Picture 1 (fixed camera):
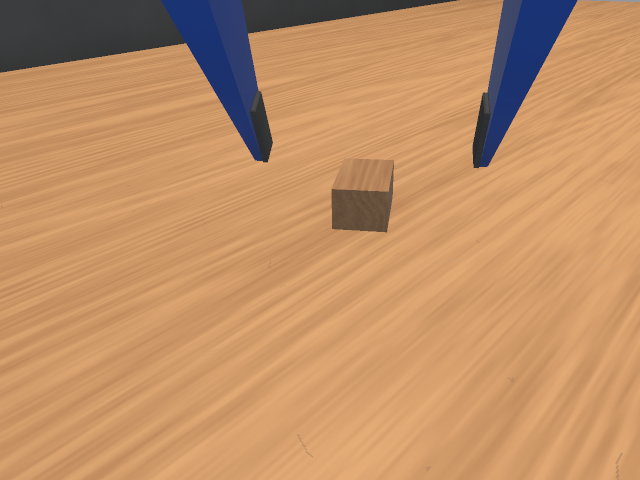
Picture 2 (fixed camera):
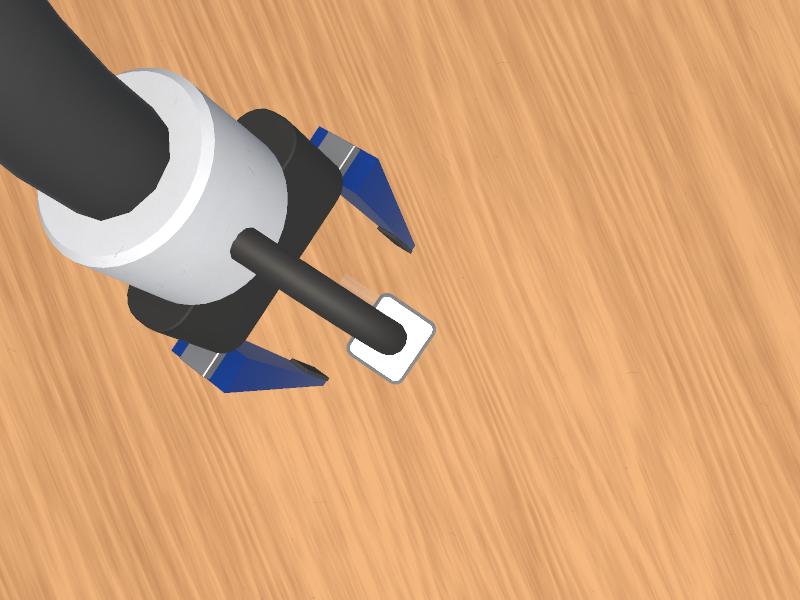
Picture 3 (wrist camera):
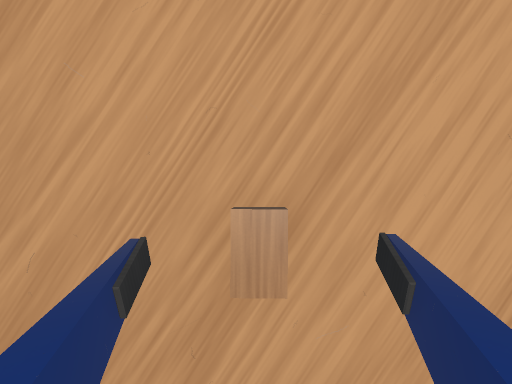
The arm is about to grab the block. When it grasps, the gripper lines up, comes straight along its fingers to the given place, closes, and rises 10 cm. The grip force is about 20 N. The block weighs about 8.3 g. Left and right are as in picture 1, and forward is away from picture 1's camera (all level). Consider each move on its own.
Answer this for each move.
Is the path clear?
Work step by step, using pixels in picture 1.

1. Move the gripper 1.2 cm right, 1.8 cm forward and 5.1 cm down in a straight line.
Path of the gripper's tip: (368, 155) to (388, 240)
Height above the table: 2.5 cm to -2.7 cm
After 2.5 cm, a finger hits the table at (282, 202).
Answer: No.

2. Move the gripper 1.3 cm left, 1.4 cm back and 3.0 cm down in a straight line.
Path of the gripper's tip: (368, 155) to (338, 235)
Height above the table: 2.5 cm to -0.5 cm
After 2.7 cm, a finger hits the table at (243, 221).
Answer: No.

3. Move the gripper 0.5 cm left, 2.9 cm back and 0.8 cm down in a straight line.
Path of the gripper's tip: (368, 155) to (360, 202)
Height above the table: 2.5 cm to 1.7 cm
Nothing is in the way.
Answer: Yes.

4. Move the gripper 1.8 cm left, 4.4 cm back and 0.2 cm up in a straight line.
Path of the gripper's tip: (368, 155) to (326, 194)
Height above the table: 2.5 cm to 2.7 cm
Nothing is in the way.
Answer: Yes.

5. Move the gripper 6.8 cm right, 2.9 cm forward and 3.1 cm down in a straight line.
Path of the gripper's tip: (368, 155) to (501, 192)
Height above the table: 2.5 cm to -0.7 cm
After 3.9 cm, a finger hits the block at (342, 162).
Answer: No.
